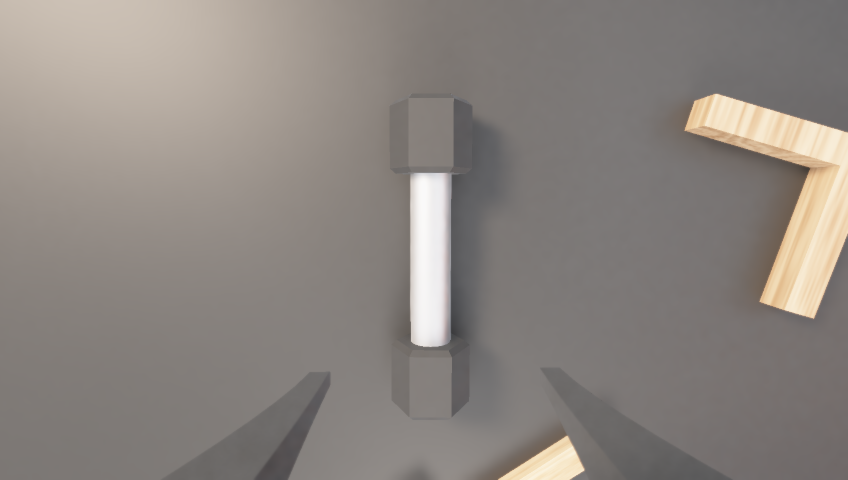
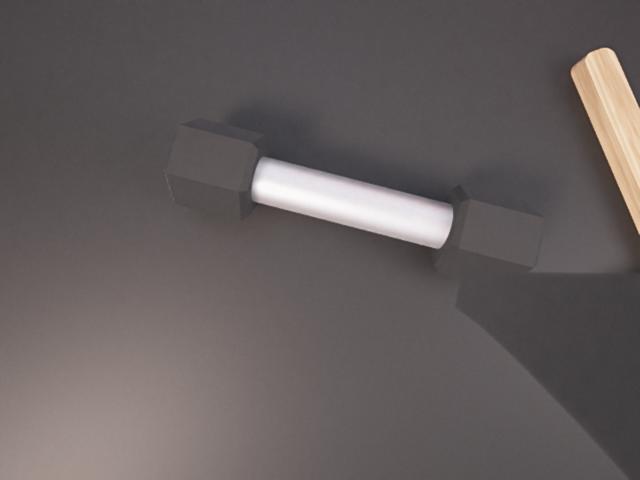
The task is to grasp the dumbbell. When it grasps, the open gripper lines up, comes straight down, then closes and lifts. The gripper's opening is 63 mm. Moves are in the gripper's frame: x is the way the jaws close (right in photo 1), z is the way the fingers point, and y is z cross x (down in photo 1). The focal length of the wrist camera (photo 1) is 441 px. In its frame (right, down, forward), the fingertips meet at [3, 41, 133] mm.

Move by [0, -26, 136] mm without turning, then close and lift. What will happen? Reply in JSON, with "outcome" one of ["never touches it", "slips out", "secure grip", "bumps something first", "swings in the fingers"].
{"outcome": "secure grip"}
